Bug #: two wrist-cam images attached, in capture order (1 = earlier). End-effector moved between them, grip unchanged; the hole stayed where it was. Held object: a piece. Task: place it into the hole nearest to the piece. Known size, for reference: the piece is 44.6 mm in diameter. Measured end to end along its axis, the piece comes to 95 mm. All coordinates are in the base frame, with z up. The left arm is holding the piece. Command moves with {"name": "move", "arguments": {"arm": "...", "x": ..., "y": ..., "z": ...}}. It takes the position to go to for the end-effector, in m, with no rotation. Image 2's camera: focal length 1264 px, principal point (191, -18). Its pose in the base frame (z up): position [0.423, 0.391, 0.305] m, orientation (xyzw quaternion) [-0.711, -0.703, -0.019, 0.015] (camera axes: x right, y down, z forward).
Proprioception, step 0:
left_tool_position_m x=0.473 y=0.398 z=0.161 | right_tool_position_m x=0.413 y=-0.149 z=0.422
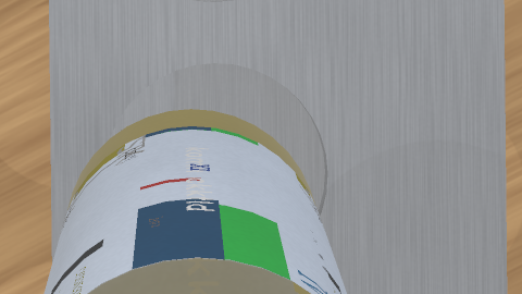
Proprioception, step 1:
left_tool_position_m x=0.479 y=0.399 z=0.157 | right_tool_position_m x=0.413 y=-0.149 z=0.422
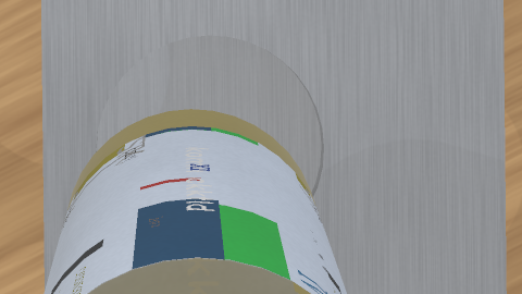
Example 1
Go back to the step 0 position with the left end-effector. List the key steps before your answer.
Now at x=0.479 y=0.399 z=0.157
Move by x=-0.006 y=-0.001 z=0.004
x: 0.479 - 0.006 = 0.473
y: 0.399 - 0.001 = 0.398
z: 0.157 + 0.004 = 0.161
=> {"name": "move", "arguments": {"arm": "left", "x": 0.473, "y": 0.398, "z": 0.161}}
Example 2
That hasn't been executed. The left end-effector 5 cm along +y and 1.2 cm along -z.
{"name": "move", "arguments": {"arm": "left", "x": 0.479, "y": 0.449, "z": 0.145}}
